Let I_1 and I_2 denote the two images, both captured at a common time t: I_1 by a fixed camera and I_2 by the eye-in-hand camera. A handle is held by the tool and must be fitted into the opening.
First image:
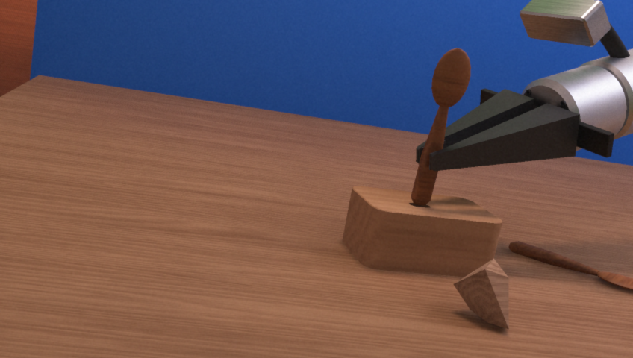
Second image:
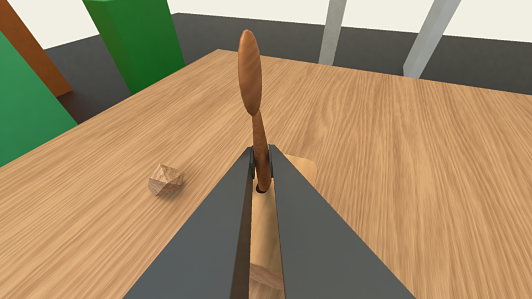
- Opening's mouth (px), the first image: [419, 205]
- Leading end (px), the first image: [419, 203]
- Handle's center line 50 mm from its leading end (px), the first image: [436, 137]
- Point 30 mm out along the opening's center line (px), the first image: [428, 164]
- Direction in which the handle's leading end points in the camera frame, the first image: [-0.20, 0.94, 0.27]
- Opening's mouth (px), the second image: [262, 185]
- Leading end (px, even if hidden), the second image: [265, 186]
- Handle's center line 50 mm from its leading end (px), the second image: [259, 141]
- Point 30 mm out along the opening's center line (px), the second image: [262, 160]
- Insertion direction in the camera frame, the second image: [0.02, 0.71, 0.70]
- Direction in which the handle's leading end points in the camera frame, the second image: [0.09, 0.71, 0.69]
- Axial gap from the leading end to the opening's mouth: 0 mm
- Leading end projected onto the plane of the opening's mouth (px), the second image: [265, 186]
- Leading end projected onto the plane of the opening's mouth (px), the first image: [419, 204]
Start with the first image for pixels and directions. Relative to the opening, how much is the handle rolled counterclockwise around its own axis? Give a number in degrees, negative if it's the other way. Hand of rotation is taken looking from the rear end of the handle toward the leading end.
2
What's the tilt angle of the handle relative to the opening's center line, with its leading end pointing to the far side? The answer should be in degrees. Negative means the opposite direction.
3
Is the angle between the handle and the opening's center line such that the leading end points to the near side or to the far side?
Far side
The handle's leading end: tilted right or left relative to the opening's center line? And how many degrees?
Left, 2°
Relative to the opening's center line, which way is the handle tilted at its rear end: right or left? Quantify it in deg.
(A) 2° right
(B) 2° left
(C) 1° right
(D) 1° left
A
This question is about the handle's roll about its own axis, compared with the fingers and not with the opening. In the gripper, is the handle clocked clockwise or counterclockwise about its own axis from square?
Clockwise
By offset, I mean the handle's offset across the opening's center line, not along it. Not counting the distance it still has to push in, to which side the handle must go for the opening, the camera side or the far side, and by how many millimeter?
To the camera side, 3 mm.
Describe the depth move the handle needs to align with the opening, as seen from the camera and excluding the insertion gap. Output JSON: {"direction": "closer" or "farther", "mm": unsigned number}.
{"direction": "closer", "mm": 3}
